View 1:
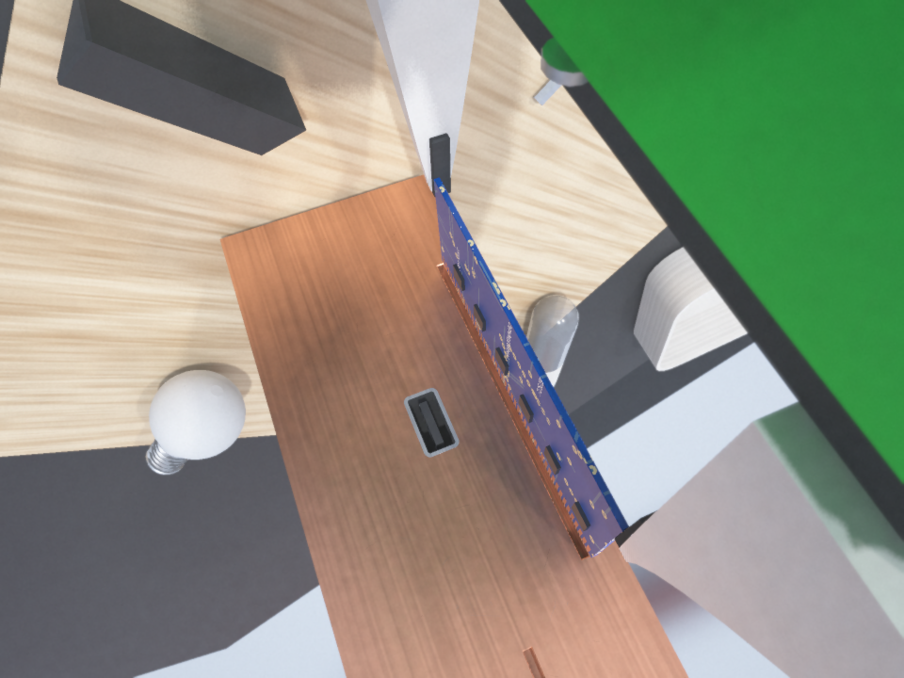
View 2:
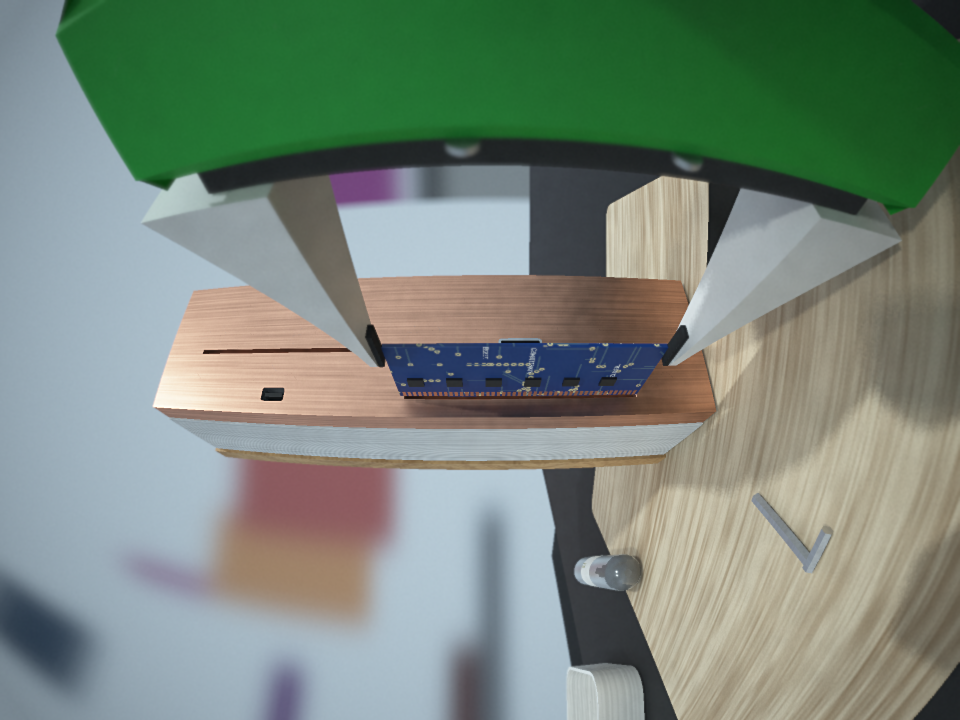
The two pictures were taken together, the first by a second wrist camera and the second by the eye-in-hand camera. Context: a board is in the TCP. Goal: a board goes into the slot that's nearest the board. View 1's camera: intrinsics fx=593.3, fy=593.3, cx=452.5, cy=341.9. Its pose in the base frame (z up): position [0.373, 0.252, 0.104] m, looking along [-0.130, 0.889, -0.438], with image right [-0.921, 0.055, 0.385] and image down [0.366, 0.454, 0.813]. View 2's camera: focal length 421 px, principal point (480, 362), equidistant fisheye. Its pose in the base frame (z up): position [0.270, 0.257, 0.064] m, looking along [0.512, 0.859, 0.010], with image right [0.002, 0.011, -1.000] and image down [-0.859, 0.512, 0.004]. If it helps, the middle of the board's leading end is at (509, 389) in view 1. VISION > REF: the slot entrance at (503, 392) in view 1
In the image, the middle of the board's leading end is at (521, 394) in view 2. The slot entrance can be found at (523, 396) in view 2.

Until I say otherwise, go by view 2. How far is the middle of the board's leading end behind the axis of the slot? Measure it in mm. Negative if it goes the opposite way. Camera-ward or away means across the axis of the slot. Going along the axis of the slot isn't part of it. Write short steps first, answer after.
View 2: leading end at (521, 394), slot at (523, 396)
View 1: leading end at (509, 389), slot at (503, 392)
Let g be the gap along the axis, d the offset away from view 2's camera, and s the offset to the right in view 2
s ≈ -0.8 mm
In view 2 it looks 0.5 mm out along the axis: 0.41 g + 0.91 d + 0.01 s = 0.5
In view 1 it looks 1.3 mm out along the axis: 0.4 g - 0.33 d + 0.86 s = 1.3
Solving: g = 4.0 mm, d = -1.2 mm
So: -1.2
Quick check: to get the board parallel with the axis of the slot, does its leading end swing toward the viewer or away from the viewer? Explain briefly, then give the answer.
If it were straight, the board would be seen about 24° from end-on
It's seen about 26° from end-on
Its tail end leans 26 - 24 = 2° away from the viewer, so its leading end points toward the viewer
So: away
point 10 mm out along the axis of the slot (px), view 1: (506, 377)
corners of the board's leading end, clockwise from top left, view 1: (444, 266), (449, 264), (592, 545), (586, 548)
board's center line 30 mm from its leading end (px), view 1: (515, 337)
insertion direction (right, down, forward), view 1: [0.01, 0.47, 0.88]
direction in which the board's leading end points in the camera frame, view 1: [0.04, 0.46, 0.89]
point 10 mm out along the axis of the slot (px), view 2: (525, 385)
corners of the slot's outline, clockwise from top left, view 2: (409, 393), (631, 392), (631, 396), (409, 398)
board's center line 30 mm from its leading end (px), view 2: (528, 354)
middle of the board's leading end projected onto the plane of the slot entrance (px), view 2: (520, 398)
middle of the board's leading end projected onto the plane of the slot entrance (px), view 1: (508, 394)
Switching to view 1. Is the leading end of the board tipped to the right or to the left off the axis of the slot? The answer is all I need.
right
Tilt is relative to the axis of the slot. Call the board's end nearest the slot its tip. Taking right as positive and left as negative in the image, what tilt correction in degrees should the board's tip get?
-2°
